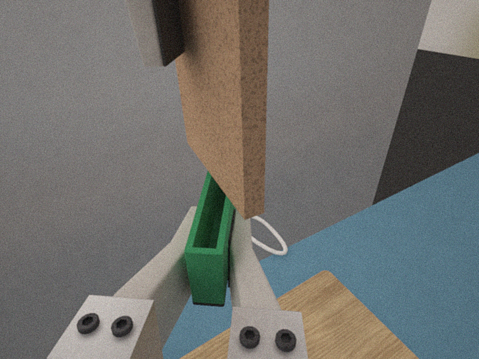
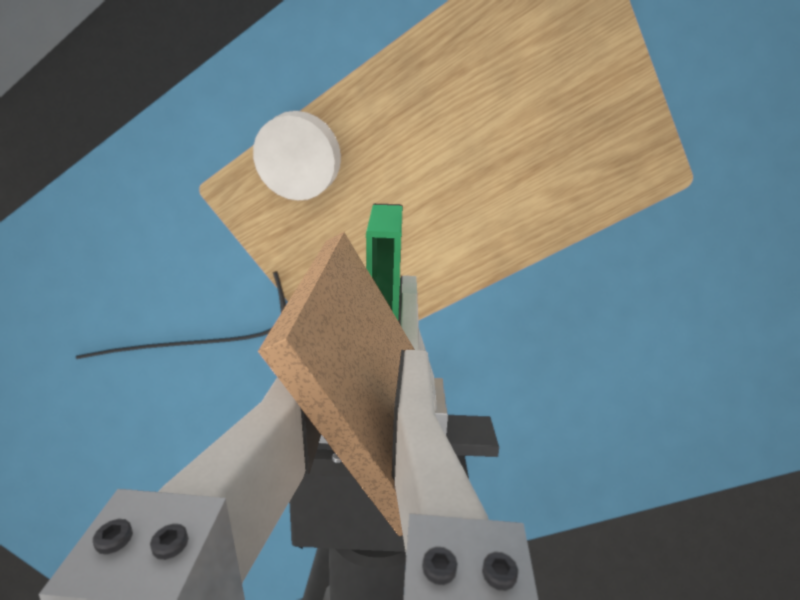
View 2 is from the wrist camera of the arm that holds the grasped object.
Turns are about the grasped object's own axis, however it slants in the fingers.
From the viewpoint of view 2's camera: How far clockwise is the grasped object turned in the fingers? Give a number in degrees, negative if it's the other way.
-30
